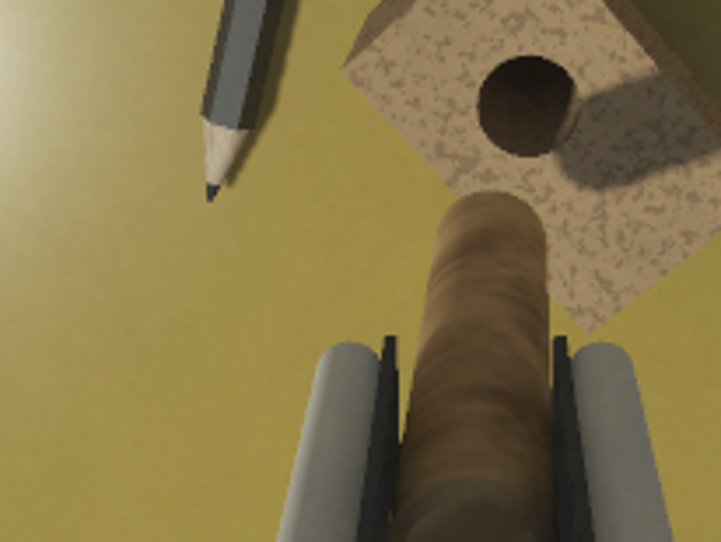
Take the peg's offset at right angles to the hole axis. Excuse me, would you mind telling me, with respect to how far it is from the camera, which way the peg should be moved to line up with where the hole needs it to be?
Nearer the camera
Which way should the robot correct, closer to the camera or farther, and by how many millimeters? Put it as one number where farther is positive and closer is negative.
-12.1 mm
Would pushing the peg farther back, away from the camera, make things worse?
Yes
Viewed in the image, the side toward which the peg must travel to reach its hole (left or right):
Right
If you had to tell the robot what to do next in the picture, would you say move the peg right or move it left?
I'd say move it right.
